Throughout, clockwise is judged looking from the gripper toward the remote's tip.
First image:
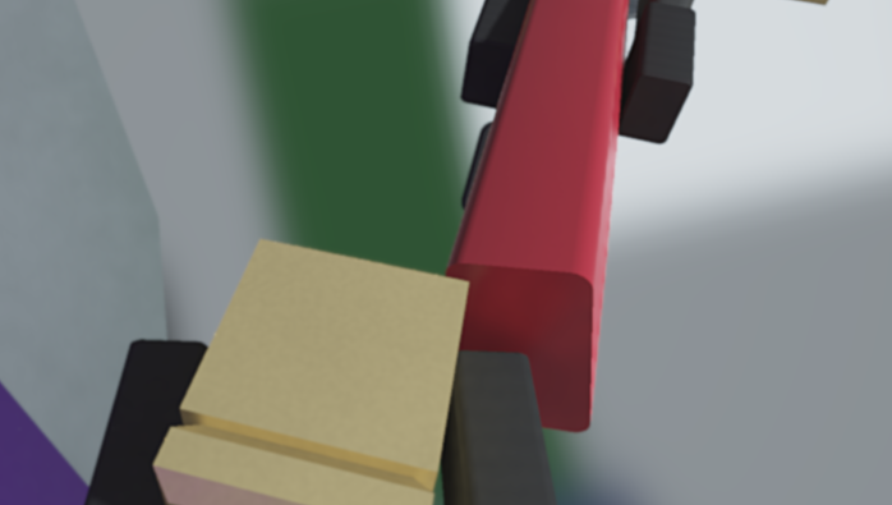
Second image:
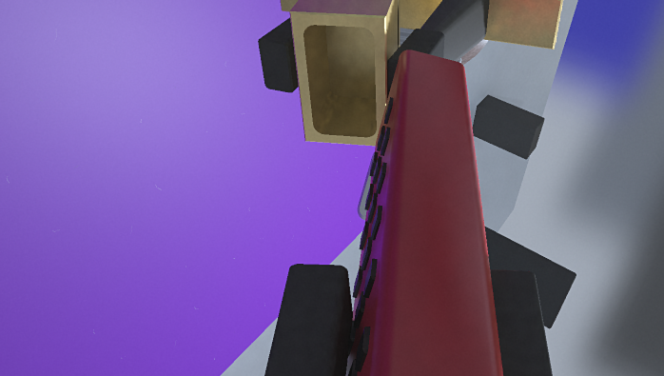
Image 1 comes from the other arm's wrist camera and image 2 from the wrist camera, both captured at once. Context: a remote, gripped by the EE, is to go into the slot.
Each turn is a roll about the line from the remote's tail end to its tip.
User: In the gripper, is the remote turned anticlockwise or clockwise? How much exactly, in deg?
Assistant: 14° clockwise
